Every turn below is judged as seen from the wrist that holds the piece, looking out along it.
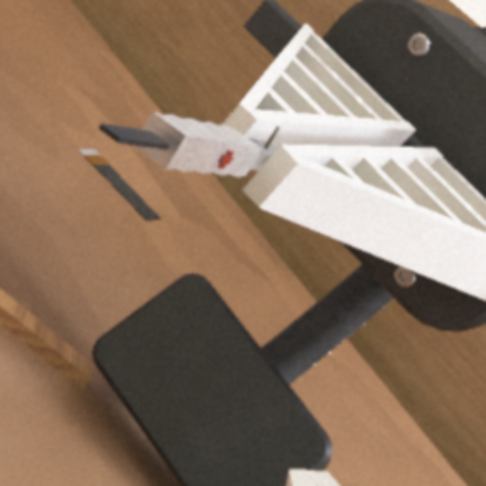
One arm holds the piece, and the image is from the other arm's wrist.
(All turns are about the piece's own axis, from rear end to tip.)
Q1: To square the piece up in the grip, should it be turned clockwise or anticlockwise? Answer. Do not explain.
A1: Anticlockwise
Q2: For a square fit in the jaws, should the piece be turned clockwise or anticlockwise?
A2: Anticlockwise
